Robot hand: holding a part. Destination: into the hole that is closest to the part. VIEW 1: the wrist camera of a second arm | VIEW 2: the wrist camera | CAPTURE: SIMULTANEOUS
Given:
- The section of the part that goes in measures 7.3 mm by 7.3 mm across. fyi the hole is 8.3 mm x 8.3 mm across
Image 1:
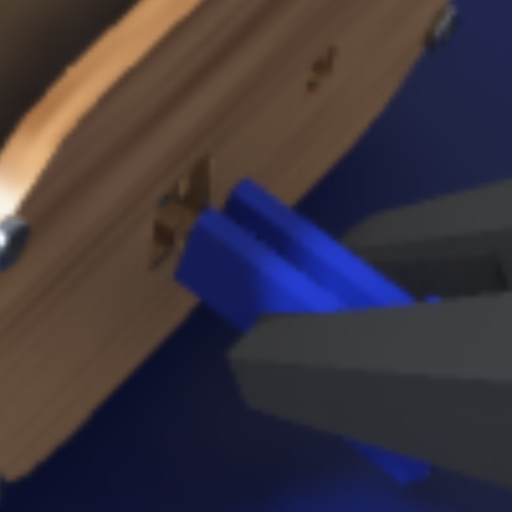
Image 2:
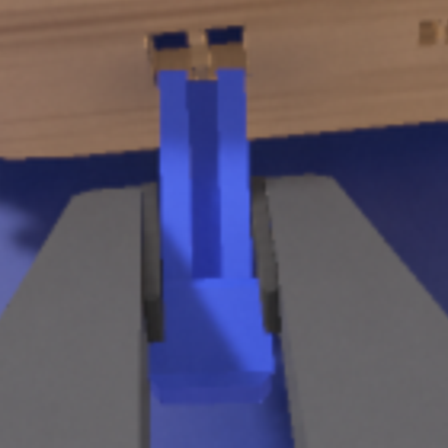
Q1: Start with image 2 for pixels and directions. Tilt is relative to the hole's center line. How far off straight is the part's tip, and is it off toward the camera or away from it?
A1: 8°, toward the camera
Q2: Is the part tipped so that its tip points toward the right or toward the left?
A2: Its tip points toward the right.
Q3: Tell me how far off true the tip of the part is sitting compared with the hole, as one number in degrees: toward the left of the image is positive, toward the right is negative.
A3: -3°
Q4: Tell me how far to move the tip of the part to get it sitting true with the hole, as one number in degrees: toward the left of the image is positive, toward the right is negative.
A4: 3°
